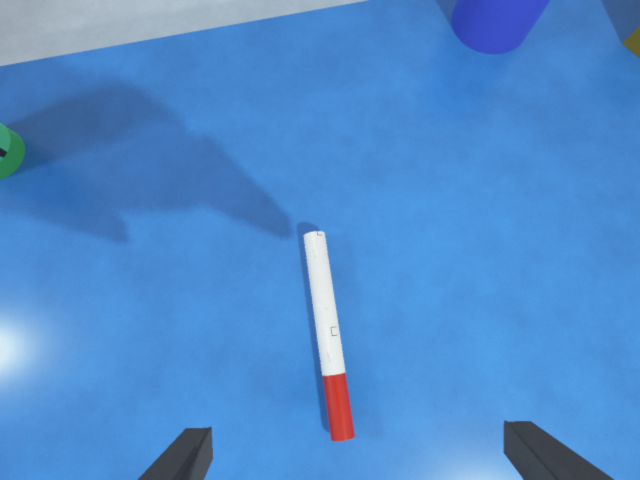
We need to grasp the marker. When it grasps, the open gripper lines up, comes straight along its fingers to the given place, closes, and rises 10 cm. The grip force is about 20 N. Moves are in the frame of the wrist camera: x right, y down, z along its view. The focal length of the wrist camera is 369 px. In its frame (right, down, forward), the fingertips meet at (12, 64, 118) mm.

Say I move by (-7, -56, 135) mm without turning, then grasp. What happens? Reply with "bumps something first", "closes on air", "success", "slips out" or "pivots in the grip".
closes on air
